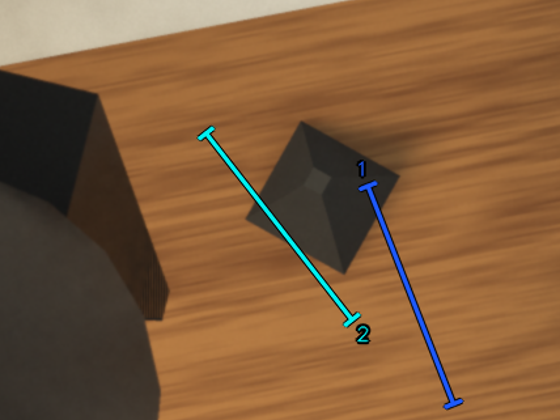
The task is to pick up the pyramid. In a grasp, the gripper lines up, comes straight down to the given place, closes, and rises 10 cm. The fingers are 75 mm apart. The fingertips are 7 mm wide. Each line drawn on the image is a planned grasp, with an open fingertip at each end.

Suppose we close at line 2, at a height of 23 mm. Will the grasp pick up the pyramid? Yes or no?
No
